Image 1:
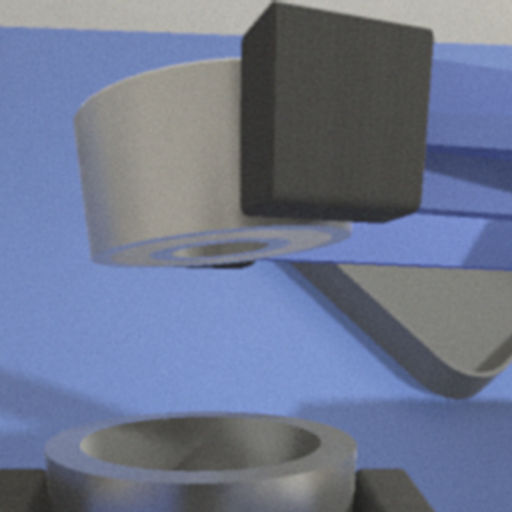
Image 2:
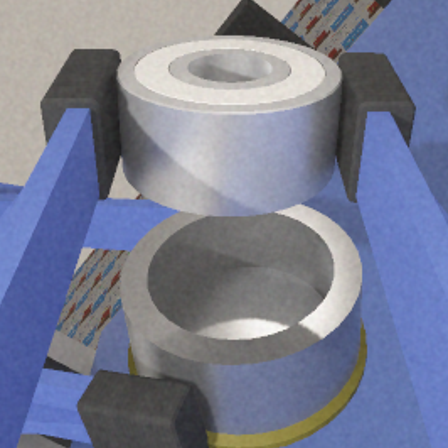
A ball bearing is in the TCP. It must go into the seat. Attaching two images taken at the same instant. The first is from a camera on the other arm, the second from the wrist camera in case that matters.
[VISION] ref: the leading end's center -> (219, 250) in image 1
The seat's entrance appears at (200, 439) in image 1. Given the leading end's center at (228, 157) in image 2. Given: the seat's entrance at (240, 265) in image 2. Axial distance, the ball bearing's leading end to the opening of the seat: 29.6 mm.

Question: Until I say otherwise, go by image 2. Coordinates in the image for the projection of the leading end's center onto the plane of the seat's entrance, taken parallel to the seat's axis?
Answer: (239, 276)

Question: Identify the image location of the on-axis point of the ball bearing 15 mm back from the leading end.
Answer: (229, 84)

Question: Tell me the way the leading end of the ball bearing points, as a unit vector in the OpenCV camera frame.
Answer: [-0.02, 0.91, 0.40]

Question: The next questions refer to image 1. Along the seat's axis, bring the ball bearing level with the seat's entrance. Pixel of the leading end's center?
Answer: (219, 437)

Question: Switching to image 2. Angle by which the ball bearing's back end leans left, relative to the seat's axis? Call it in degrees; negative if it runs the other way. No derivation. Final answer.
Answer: -5

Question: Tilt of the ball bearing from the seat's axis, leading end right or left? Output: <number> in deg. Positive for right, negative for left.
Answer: -5

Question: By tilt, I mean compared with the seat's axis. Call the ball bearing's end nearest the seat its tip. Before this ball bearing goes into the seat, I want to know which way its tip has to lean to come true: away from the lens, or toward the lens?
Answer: Away from the lens

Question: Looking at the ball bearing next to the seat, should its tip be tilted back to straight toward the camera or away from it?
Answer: Its tip should be tilted back away from the camera.

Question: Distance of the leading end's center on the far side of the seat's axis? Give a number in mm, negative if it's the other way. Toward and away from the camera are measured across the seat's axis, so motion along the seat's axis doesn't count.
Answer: -3.4

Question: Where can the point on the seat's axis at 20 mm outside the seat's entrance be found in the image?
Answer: (233, 189)

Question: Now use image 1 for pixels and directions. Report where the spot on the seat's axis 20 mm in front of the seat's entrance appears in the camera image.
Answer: (199, 316)

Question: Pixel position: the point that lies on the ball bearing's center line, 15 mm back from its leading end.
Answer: (212, 140)

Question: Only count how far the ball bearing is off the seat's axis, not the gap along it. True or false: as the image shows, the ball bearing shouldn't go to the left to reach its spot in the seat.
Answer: False

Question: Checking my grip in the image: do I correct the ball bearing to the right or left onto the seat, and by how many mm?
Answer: Left, 3.3 mm

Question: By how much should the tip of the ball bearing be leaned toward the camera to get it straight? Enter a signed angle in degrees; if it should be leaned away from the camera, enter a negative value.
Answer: -4°

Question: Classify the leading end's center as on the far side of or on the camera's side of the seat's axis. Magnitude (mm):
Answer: Far side, 1.0 mm
